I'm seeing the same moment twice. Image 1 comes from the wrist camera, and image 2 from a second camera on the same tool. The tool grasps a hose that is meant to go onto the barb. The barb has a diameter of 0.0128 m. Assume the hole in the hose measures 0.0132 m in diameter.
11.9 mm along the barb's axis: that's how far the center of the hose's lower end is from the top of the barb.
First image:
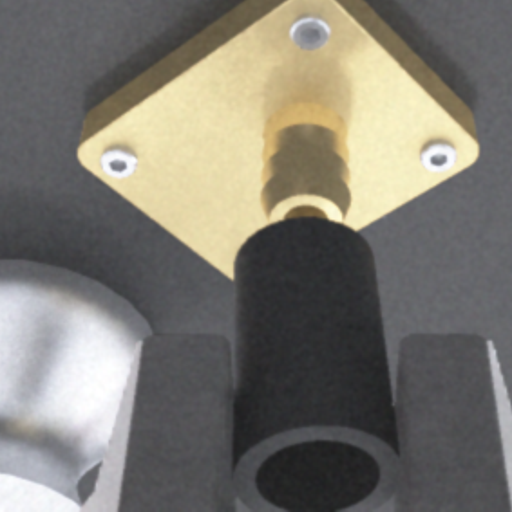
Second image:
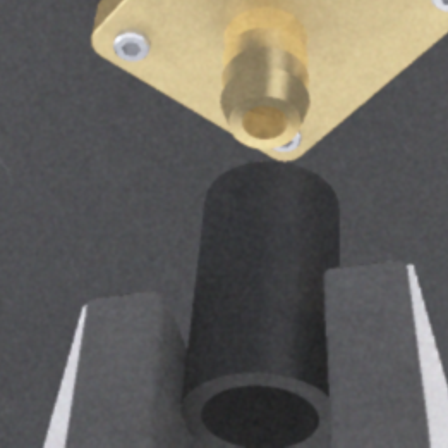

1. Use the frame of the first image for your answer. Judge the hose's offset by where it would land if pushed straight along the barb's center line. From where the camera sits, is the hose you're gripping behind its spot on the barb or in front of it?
In front
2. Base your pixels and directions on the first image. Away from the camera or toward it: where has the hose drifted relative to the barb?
Toward it
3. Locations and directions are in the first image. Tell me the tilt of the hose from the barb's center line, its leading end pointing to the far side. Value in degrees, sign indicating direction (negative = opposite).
1
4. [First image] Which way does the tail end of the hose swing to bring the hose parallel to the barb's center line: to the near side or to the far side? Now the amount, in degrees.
1° to the far side
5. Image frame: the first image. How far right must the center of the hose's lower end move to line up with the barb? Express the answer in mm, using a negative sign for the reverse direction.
0.3
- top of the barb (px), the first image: (305, 221)
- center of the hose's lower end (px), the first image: (304, 265)
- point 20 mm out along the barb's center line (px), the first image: (306, 336)
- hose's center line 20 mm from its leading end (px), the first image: (312, 394)
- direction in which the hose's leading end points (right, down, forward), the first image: [-0.05, -0.60, 0.80]
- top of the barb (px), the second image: (264, 123)
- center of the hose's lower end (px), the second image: (271, 206)
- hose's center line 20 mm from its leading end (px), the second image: (264, 335)
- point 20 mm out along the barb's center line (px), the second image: (263, 233)
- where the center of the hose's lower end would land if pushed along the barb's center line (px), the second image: (272, 143)
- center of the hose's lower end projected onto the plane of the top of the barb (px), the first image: (303, 200)
